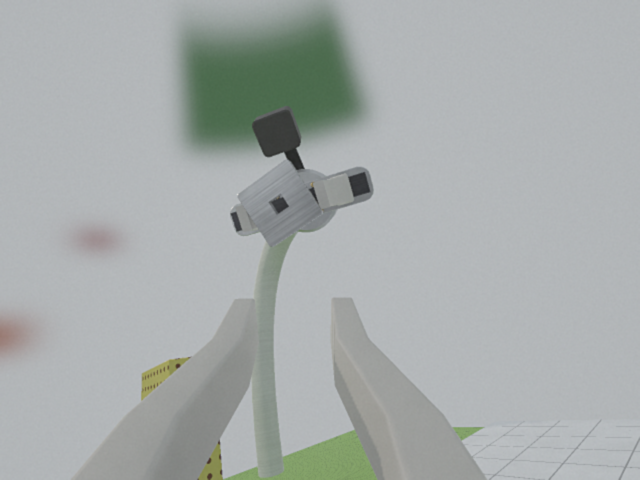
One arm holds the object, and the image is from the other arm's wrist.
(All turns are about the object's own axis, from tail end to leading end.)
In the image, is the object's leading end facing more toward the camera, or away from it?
toward
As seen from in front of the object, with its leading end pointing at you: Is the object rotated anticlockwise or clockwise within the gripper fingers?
anticlockwise
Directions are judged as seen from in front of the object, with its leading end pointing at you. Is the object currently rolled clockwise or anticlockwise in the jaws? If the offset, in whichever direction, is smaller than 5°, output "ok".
anticlockwise
